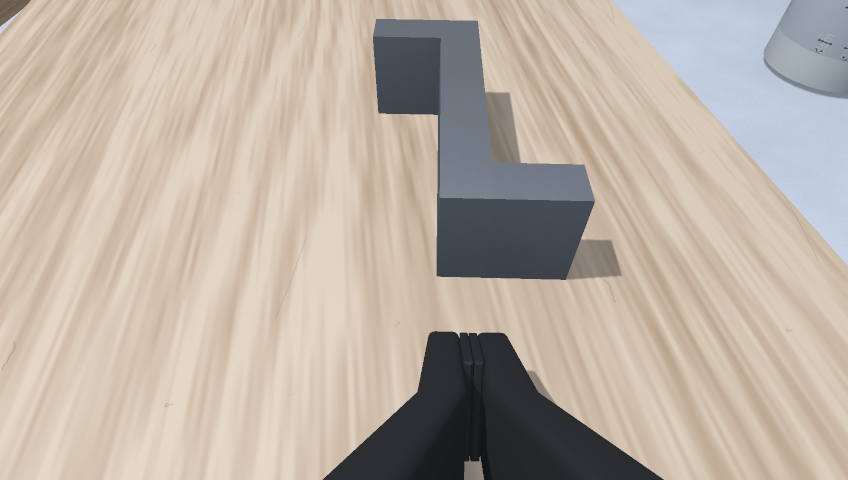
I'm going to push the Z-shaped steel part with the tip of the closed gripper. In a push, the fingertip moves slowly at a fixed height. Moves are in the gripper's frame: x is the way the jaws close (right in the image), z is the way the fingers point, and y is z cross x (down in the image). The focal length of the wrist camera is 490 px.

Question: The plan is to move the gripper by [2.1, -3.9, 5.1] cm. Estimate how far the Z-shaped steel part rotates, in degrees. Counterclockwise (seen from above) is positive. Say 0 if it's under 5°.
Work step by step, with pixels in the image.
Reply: The push goes from [466, 376] to [523, 197].
In the image, it goes mostly up.
The center of mass is at [459, 133]. Projected to the push's height, it's at [458, 145].
The push's line passes right of the center of mass.
Pushing up, right of the center of mass, turns it counterclockwise.
Answer: 11

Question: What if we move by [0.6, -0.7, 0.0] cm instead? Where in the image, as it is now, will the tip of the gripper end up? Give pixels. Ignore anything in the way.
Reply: [490, 351]
